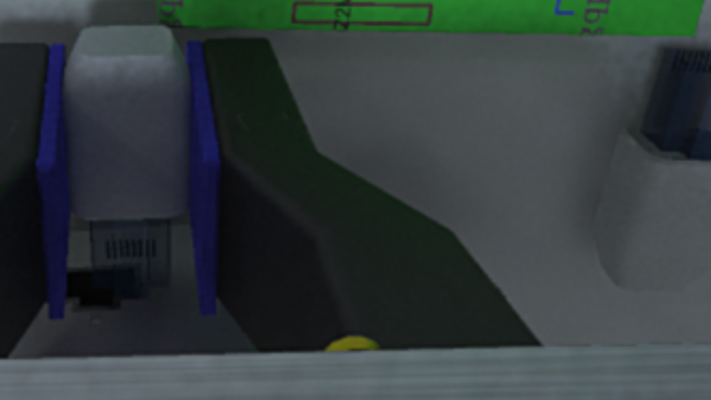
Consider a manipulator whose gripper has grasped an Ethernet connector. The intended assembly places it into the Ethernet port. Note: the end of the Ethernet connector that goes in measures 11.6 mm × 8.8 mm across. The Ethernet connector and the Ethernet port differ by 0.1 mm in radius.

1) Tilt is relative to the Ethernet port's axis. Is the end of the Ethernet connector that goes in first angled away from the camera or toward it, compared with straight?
away

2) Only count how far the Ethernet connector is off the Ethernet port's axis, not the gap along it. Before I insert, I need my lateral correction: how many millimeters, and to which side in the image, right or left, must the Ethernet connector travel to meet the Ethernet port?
5 mm, left

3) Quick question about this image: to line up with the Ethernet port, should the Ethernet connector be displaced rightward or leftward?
It should be displaced leftward.

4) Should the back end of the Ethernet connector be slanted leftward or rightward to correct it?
It should be slanted leftward.

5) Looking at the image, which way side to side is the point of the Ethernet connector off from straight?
Left

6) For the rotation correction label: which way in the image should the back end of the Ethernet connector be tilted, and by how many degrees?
Left, 2°
